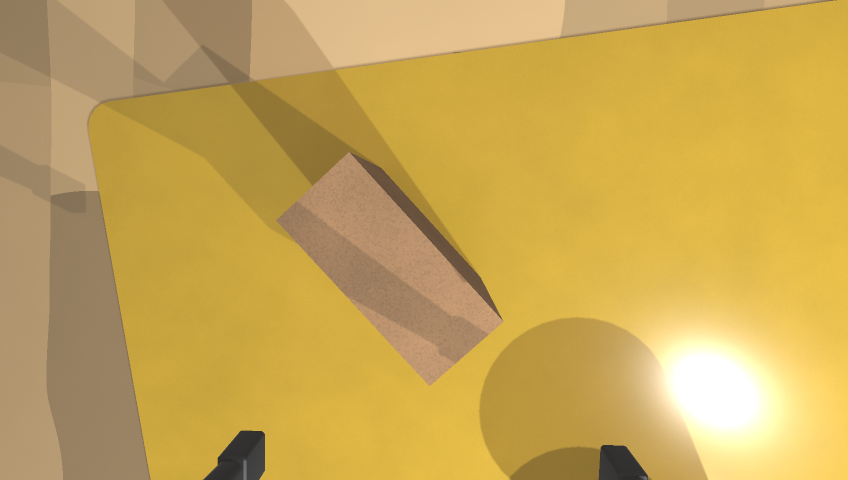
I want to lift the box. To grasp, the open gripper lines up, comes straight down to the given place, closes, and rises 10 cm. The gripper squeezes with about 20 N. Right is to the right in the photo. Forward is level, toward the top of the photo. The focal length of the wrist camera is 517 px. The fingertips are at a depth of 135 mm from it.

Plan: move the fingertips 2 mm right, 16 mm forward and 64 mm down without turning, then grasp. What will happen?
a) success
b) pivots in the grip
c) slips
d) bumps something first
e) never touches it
c

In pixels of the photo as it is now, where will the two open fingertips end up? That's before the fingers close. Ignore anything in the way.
(325, 329) and (554, 337)

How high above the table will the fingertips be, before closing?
59 mm

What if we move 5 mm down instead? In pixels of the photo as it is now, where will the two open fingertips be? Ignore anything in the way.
(271, 442) and (592, 455)

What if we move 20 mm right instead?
(339, 452) and (675, 466)

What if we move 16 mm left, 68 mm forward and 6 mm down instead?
(205, 194) and (535, 203)

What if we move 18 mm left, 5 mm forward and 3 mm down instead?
(203, 427) and (527, 440)

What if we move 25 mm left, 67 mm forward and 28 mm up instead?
(84, 197) and (524, 209)

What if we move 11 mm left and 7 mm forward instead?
(222, 424) and (556, 437)

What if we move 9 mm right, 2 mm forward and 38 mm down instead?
(330, 389) and (591, 399)
